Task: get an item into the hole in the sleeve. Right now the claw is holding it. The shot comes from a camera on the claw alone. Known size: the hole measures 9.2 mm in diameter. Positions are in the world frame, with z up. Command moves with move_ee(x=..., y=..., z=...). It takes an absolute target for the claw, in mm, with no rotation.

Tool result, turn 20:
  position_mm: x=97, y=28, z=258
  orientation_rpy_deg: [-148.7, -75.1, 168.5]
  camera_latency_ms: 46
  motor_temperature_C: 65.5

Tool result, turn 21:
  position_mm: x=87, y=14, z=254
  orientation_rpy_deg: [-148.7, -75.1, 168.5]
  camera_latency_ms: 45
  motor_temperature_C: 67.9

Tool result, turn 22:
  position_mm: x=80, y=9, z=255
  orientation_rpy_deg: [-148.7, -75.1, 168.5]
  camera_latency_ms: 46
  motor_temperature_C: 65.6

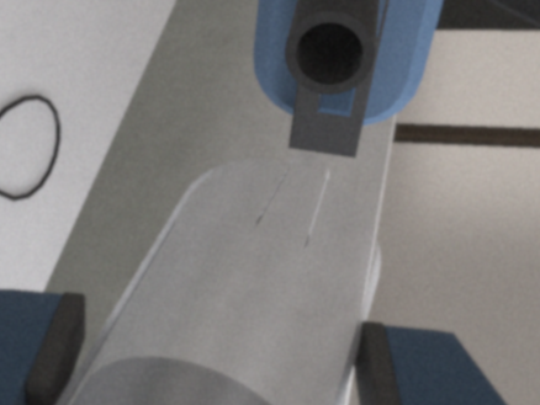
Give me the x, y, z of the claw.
x=80, y=9, z=255
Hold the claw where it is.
move_ee(x=80, y=9, z=255)
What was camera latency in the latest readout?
46 ms
